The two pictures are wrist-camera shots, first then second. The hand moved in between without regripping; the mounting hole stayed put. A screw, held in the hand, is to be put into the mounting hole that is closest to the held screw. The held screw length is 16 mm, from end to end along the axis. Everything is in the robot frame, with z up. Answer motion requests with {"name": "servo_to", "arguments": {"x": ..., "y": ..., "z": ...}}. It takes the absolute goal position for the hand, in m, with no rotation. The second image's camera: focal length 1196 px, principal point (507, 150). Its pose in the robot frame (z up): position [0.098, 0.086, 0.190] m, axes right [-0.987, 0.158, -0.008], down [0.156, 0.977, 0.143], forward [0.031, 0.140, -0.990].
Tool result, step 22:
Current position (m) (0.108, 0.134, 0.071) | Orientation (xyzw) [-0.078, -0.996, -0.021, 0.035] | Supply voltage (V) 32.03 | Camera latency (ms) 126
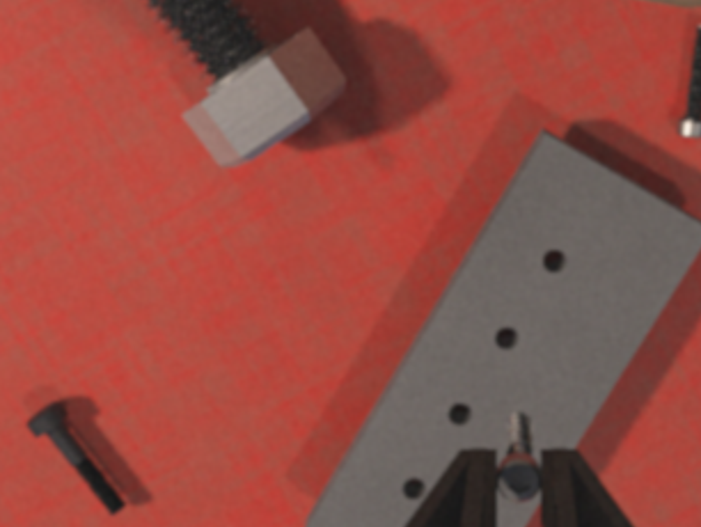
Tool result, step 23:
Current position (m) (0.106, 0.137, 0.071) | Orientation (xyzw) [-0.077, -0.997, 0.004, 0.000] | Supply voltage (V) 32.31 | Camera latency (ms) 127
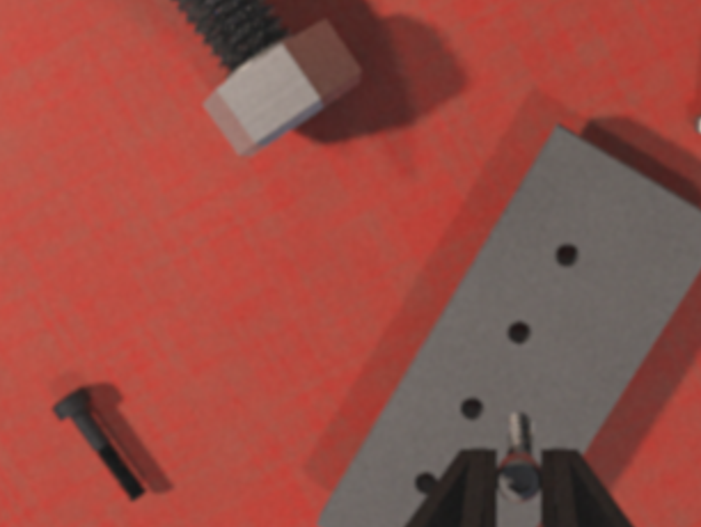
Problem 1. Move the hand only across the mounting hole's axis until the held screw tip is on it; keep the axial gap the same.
{"name": "servo_to", "arguments": {"x": 0.106, "y": 0.137, "z": 0.071}}
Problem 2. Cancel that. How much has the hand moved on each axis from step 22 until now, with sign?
(-0.002, 0.003, 0.000)
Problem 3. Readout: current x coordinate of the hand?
0.106 m
